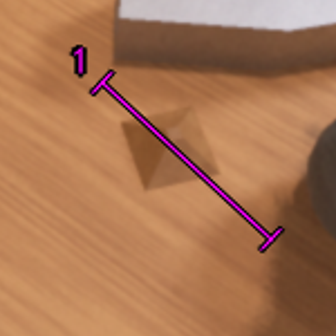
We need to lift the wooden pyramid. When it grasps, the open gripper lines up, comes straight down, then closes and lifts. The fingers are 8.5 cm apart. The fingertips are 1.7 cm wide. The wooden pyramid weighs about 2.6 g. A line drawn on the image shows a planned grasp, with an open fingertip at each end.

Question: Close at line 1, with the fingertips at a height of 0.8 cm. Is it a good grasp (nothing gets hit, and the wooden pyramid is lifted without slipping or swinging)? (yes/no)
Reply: no
